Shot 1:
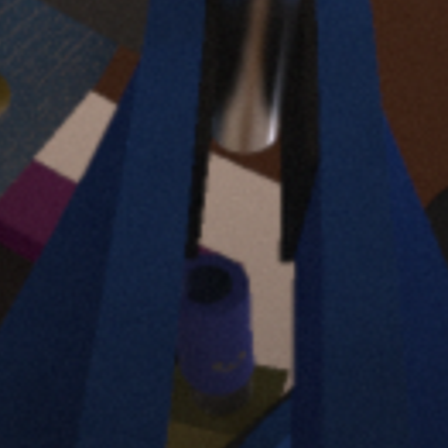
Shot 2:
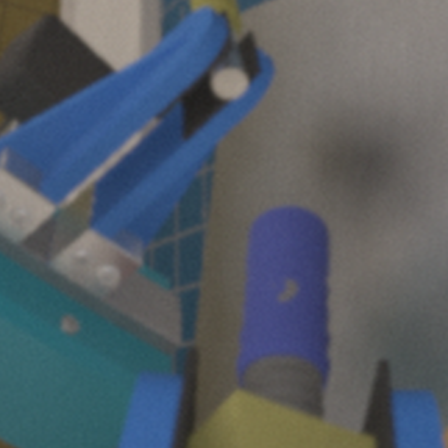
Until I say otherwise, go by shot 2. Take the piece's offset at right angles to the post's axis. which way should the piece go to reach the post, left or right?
left
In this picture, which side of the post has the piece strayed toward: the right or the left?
It has strayed toward the right.
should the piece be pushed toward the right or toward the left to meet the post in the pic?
toward the left
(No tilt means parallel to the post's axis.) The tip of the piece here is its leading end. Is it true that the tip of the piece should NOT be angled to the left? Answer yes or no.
no
